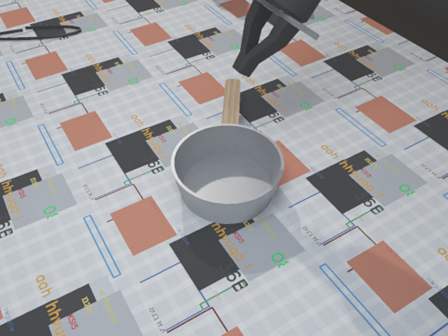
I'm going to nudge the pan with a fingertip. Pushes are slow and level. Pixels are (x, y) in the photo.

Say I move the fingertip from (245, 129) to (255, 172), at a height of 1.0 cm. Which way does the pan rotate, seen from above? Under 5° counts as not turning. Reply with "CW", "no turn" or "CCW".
CW
